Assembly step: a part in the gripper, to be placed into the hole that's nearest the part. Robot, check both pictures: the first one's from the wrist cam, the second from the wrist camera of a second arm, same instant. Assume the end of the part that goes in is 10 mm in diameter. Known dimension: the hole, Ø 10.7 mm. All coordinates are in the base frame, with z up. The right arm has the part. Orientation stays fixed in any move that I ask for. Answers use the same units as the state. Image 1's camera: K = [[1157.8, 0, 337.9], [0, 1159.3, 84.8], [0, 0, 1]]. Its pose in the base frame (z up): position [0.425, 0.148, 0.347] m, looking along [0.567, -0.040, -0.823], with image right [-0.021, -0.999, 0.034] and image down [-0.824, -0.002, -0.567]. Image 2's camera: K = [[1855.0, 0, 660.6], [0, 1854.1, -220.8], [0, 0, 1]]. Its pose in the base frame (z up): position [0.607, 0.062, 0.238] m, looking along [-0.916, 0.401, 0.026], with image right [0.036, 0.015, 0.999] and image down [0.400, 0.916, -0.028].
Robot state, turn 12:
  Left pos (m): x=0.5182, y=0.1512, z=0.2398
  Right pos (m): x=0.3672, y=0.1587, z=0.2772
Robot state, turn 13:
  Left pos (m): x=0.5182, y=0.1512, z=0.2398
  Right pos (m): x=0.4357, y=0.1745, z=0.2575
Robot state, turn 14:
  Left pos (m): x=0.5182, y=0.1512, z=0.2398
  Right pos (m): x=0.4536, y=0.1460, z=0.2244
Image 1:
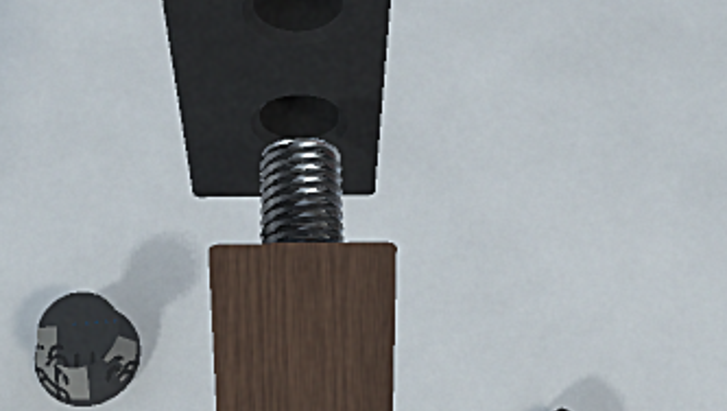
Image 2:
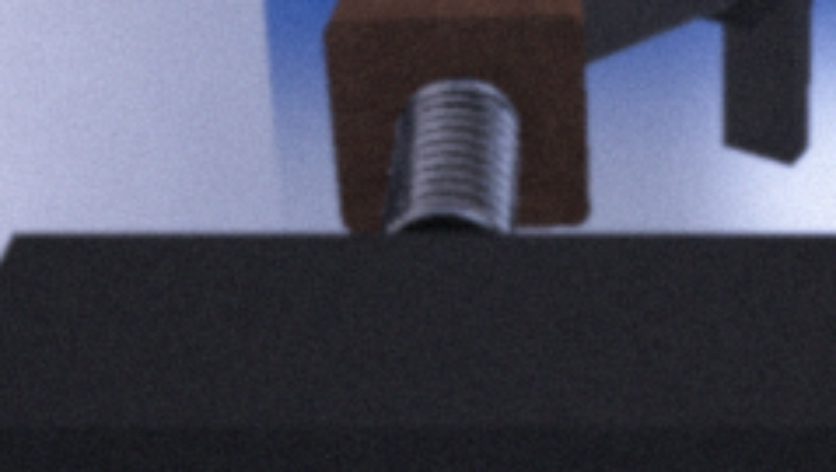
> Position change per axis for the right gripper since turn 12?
x=0.0864, y=-0.0127, z=-0.0528
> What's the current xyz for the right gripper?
x=0.4536, y=0.1460, z=0.2244
